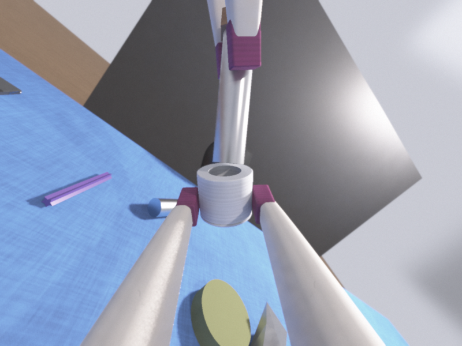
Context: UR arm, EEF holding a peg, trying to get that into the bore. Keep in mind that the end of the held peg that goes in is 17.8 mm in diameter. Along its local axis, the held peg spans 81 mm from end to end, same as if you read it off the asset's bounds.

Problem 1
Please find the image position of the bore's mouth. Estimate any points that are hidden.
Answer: [224, 170]

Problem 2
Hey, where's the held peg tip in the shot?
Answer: [228, 163]

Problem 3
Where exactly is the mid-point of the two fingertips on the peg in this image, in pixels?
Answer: [235, 73]

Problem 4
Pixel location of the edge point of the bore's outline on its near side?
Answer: [224, 176]

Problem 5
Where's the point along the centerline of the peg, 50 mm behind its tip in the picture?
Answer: [235, 74]

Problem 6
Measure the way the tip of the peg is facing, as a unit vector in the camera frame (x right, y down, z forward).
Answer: [-0.09, 1.00, 0.04]

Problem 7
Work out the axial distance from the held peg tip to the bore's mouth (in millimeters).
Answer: 4 mm

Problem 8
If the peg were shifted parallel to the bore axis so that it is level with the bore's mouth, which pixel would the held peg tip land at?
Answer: [228, 170]

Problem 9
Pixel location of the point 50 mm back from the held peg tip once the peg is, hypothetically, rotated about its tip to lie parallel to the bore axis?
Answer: [225, 63]

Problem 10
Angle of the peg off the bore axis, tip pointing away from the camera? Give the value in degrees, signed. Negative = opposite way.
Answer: -18

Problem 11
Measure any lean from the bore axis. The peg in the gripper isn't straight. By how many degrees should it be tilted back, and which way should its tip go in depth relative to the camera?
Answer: 18°, tip away from the camera

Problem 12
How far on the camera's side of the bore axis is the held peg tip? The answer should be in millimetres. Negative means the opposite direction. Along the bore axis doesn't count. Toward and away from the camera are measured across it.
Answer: 0

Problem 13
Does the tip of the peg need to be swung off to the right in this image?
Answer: Yes.

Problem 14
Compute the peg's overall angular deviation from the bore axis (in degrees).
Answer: 19°
